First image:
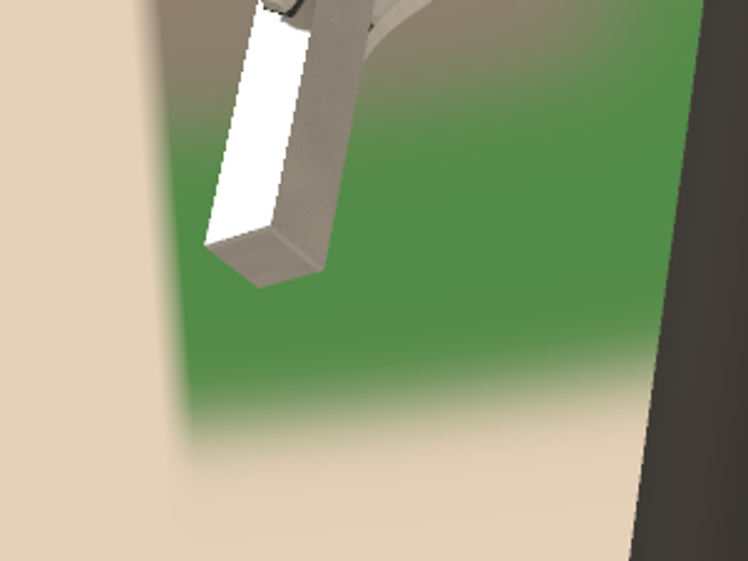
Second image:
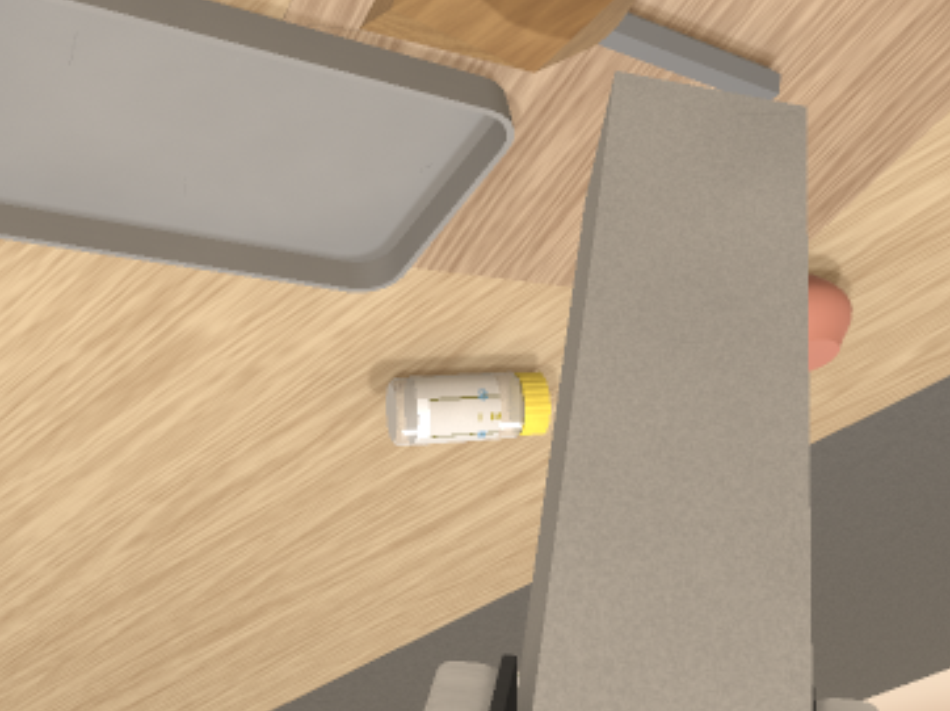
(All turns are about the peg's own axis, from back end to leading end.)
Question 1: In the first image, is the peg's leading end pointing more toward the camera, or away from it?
Toward
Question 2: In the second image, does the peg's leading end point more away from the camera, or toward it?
Away
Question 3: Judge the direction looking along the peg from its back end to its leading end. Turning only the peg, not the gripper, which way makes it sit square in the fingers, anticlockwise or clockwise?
Anticlockwise
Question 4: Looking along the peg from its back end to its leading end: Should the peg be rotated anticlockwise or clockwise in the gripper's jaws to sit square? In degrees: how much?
10.0° anticlockwise
